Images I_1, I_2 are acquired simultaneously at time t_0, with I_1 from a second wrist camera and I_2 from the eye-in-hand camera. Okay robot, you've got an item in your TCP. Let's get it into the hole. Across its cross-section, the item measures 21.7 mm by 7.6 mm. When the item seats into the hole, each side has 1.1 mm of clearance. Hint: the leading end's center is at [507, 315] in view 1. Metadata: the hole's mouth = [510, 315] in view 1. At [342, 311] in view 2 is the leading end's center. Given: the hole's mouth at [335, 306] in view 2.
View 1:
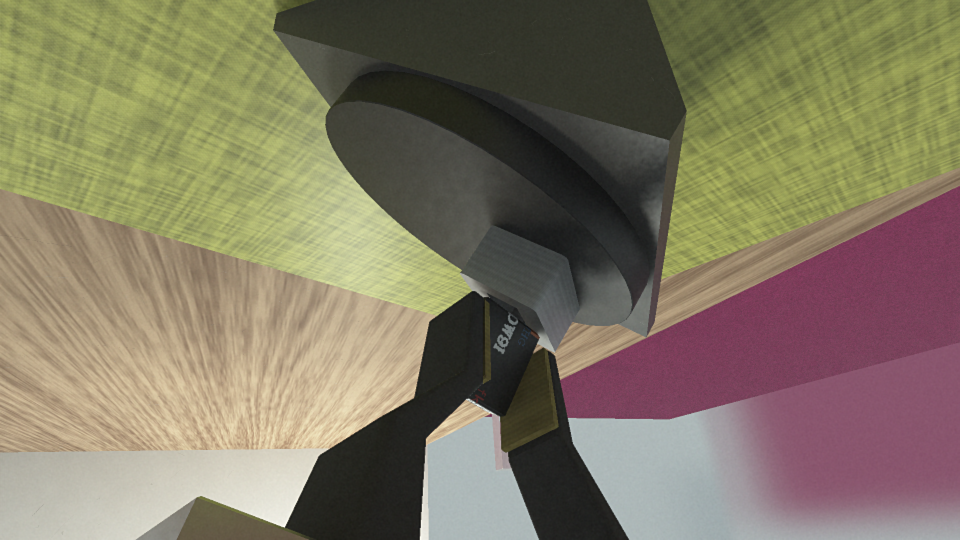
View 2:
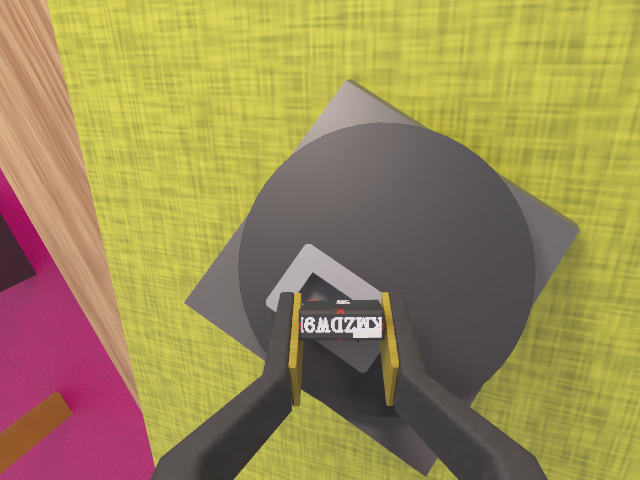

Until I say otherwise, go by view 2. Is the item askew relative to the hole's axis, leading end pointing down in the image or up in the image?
Up

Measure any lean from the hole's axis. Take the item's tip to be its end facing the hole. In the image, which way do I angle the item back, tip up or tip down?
Tip down

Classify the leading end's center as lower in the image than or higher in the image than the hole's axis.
Lower

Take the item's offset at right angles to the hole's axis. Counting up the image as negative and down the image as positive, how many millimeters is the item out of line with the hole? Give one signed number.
+2 mm

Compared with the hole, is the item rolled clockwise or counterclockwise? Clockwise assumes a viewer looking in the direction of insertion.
Counterclockwise

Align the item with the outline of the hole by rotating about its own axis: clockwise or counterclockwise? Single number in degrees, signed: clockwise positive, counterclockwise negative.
35

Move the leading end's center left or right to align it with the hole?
Left

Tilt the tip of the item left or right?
Left
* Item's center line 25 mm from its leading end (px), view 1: [467, 398]
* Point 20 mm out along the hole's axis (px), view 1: [473, 376]
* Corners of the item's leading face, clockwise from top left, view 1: [475, 296], [488, 296], [537, 333], [523, 331]
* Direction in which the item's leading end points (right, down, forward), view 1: [0.43, -0.84, 0.33]
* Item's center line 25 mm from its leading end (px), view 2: [341, 325]
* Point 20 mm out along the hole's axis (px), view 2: [335, 306]
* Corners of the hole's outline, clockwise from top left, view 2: [312, 271], [376, 315], [358, 342], [294, 297]
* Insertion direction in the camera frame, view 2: [0.01, 0.14, 0.99]
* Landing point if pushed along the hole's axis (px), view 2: [342, 311]
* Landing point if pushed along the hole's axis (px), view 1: [508, 312]

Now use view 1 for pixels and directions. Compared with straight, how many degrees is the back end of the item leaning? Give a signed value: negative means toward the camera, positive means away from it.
-5°

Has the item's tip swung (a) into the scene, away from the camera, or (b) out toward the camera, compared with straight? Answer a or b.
a
